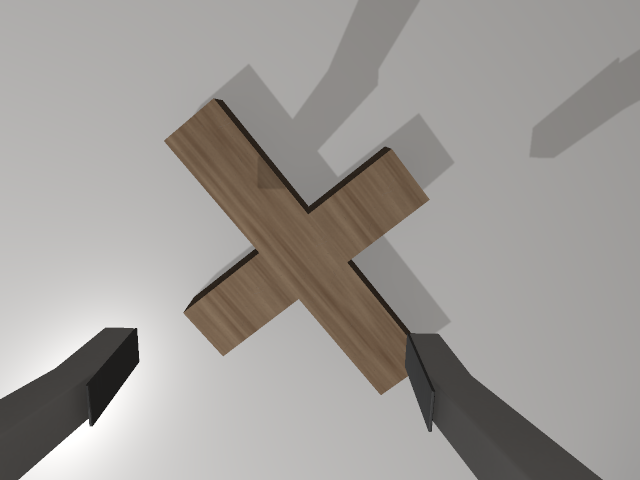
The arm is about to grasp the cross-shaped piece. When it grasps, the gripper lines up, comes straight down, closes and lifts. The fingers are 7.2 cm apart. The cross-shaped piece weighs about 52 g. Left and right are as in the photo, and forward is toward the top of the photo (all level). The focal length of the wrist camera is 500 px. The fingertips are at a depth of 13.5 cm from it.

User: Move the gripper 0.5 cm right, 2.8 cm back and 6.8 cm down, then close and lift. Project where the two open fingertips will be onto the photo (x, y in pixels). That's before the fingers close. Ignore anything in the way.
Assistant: (212, 335) and (386, 338)

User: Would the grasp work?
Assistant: No
